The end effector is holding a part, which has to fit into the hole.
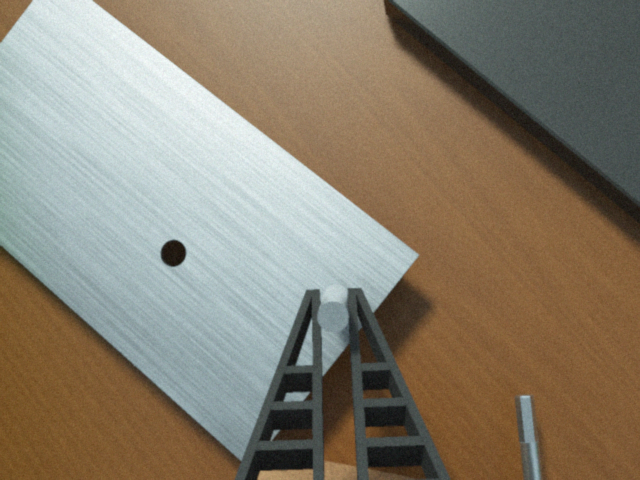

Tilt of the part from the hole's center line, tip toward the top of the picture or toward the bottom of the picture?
Up

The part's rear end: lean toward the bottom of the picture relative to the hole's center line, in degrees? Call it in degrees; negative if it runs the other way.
+6

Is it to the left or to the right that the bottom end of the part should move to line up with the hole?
Left

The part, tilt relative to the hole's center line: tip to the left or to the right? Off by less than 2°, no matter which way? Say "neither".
Left

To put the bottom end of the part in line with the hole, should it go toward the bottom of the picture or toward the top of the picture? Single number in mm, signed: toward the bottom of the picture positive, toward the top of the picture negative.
-10.3

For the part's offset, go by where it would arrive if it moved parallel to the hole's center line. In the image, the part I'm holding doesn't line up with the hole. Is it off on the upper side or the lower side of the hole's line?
lower

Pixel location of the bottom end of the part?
(335, 296)

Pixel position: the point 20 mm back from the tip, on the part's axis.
(334, 306)

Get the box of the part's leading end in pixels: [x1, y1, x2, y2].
[323, 284, 347, 308]

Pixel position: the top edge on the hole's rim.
(173, 239)

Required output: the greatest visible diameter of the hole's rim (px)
28 px

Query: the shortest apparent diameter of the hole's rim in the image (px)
26 px

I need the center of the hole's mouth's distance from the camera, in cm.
16.8 cm

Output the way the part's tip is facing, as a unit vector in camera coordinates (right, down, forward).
[0.03, -0.01, 1.00]

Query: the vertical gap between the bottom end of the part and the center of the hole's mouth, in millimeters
5.5 mm

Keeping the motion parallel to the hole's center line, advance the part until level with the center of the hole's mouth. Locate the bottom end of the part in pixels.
(338, 296)
